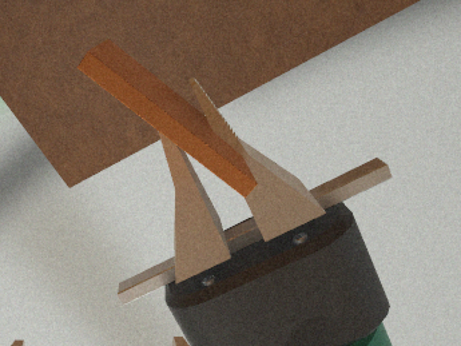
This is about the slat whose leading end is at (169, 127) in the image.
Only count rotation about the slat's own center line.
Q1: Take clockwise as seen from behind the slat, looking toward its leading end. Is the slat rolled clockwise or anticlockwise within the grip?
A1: clockwise

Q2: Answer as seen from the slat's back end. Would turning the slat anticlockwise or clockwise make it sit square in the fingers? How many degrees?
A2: anticlockwise, 24 degrees
